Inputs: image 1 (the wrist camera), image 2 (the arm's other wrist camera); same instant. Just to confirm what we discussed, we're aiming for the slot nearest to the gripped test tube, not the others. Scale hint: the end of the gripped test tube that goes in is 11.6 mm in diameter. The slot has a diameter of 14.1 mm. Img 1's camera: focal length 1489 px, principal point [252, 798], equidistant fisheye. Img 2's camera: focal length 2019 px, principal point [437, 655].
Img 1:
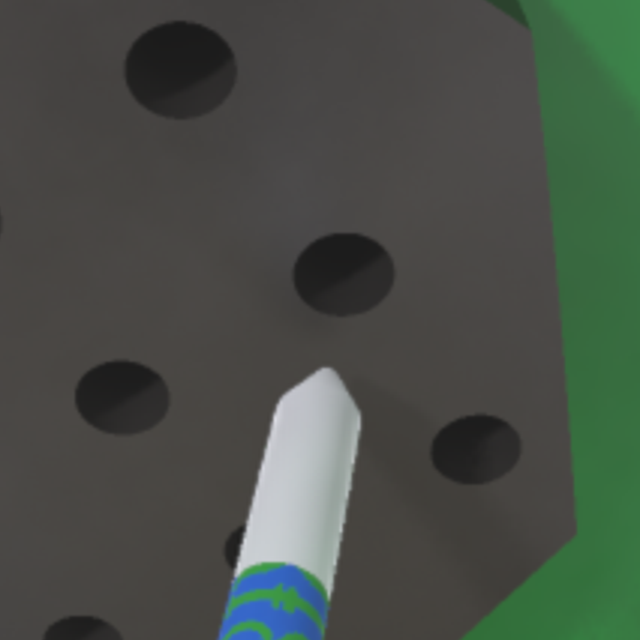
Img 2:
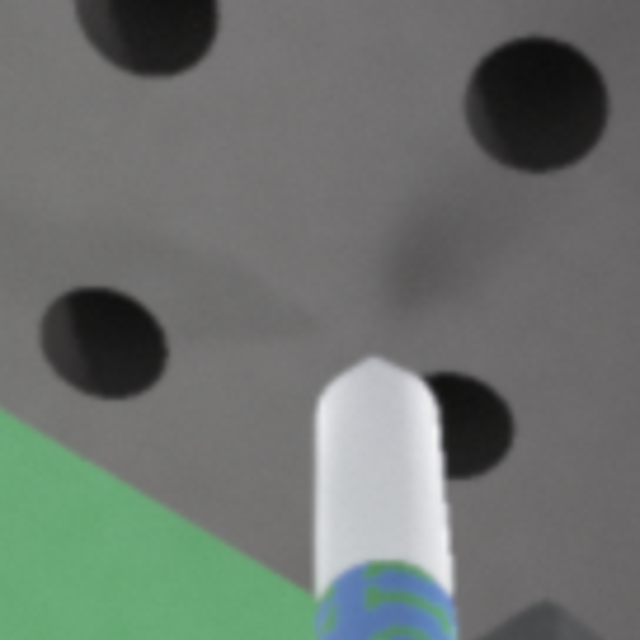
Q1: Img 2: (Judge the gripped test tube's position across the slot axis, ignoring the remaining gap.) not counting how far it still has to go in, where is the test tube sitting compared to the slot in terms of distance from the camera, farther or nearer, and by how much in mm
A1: nearer, 9.5 mm
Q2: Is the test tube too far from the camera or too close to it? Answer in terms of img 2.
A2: Too close to the camera, by 9.5 mm.
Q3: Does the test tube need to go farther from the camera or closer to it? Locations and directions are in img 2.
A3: Farther from the camera, by 9.5 mm.
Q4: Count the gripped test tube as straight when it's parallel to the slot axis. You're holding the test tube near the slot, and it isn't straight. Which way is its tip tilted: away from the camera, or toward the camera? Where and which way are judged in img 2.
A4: away
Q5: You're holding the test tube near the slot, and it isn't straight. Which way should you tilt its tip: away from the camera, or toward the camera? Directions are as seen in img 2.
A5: toward
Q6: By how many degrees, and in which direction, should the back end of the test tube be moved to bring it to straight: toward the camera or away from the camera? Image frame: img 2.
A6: 7°, away from the camera
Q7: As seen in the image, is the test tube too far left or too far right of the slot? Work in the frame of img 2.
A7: Too far left
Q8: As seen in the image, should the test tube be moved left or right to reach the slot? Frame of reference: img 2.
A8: Right
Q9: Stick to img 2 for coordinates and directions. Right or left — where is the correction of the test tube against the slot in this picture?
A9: Right
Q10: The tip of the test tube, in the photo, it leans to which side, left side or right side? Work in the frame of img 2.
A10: left
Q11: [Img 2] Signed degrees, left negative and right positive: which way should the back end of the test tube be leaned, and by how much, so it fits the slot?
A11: -7°
